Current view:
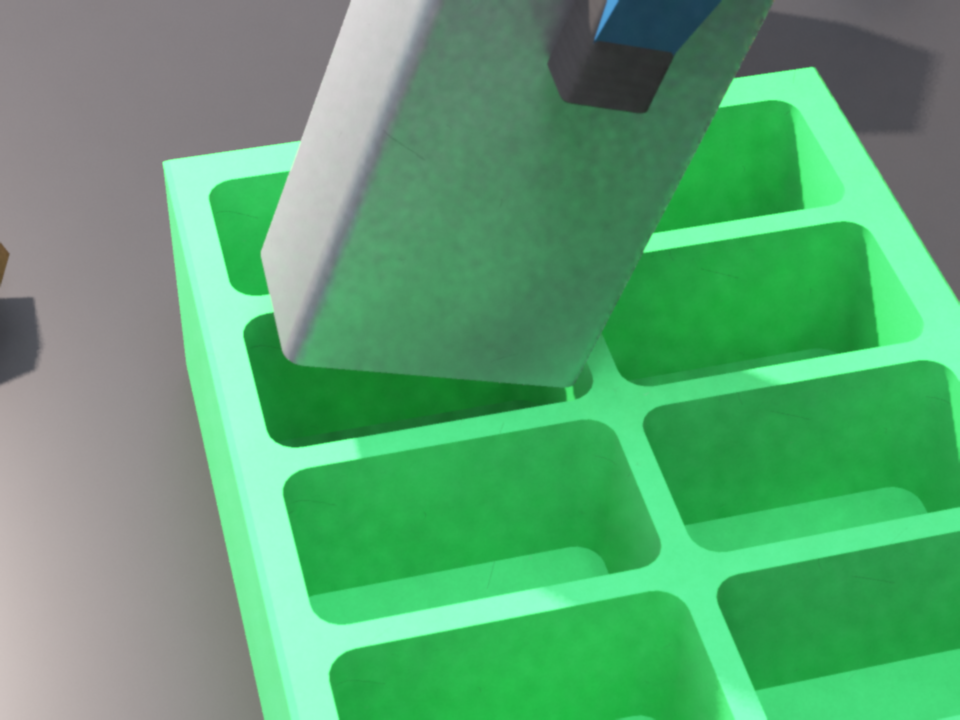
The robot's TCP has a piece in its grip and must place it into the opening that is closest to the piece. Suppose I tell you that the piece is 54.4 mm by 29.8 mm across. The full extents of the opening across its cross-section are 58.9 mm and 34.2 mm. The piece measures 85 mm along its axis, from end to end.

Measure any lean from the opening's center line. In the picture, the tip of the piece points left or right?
left
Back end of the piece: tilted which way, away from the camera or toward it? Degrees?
Away from the camera, 3°
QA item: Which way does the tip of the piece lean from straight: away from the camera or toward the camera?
The tip leans 3° toward the camera.
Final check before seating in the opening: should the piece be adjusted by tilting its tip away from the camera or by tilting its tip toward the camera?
It should be adjusted by tilting its tip 3° away from the camera.
